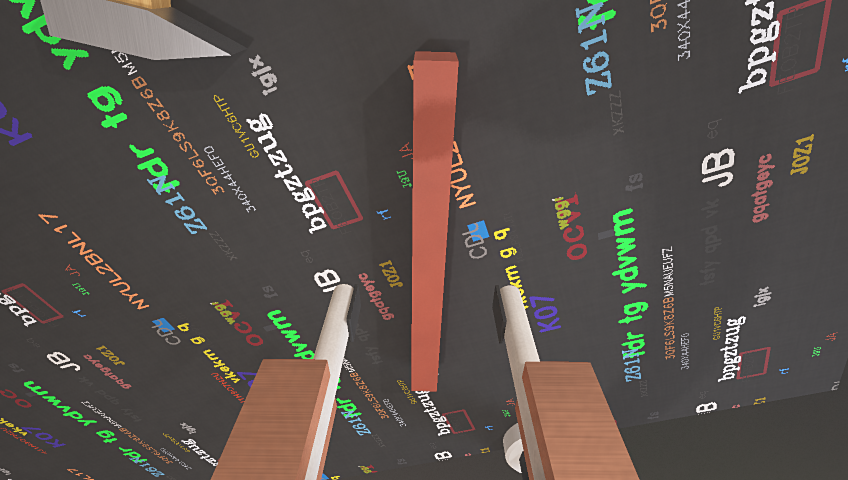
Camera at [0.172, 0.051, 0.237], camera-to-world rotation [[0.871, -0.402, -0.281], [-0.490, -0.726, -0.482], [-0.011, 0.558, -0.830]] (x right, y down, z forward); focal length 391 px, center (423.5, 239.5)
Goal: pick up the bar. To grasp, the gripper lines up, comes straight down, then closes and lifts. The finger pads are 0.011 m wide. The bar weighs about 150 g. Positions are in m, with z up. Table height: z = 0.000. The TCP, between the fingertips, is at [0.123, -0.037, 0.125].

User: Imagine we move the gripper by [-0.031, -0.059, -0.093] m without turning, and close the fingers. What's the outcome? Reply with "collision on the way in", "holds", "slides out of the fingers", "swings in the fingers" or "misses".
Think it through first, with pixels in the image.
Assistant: Open fingertips: [392, 275] and [467, 276]
Their height above the table: 0.032 m
Way in: clear.
Between the pads: nothing. They close 0.004 m short of it.
Answer: misses
